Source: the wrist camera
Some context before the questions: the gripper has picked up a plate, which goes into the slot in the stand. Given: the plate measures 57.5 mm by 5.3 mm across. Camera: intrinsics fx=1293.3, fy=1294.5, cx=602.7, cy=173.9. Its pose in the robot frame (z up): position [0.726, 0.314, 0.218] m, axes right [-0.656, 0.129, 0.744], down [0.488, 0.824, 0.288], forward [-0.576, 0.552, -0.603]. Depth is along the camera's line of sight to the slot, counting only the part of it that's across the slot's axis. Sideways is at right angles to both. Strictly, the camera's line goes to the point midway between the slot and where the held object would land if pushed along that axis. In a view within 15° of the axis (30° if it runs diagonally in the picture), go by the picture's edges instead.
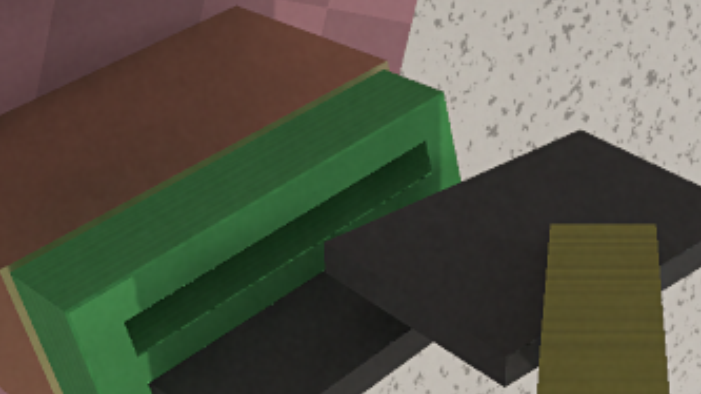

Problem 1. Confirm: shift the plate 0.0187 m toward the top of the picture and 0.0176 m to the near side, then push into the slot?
No. That move goes the wrong way. Tilt the plate's tail end 4 degrees toward the top of the picture and 5 degrees to the near side, pivoting on its leading end. Twist it 10 degrees counterclockwise, as seen from its tail end. Move the plate 0.0187 m toward the bottom of the picture and 0.0176 m to the near side. Then push it straight in.

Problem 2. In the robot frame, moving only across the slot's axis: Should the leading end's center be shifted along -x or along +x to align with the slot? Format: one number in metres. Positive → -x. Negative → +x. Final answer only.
-0.0256

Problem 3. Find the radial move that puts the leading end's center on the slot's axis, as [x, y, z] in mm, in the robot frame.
[25.6, -2.0, 0.0]

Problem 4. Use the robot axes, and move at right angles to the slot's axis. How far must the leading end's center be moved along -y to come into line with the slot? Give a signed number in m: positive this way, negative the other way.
0.0020

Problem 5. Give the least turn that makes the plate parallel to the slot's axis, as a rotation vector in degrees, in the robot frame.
[6, 0, 0]
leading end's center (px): (462, 194)
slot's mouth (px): (292, 240)
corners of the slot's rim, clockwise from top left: (124, 322), (425, 141), (431, 172), (137, 355)
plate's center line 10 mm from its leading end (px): (505, 217)
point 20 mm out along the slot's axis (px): (372, 283)
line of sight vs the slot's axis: 42 degrees
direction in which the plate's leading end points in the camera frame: [-0.75, -0.37, 0.54]
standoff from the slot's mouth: 0.0123 m
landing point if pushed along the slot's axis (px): (414, 172)
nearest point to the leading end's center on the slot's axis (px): (340, 266)
